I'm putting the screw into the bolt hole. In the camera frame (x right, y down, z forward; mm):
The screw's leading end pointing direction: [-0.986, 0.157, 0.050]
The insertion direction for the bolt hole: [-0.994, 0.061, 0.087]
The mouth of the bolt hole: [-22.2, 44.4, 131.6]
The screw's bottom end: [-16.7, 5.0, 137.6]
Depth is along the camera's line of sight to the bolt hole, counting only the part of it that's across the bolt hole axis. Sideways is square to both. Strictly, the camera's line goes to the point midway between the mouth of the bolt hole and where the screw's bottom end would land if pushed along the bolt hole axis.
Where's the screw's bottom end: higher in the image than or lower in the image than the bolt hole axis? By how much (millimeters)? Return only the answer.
Higher, 39.6 mm

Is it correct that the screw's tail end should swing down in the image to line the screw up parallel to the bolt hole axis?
Yes

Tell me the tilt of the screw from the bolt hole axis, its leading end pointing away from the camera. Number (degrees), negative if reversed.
-1
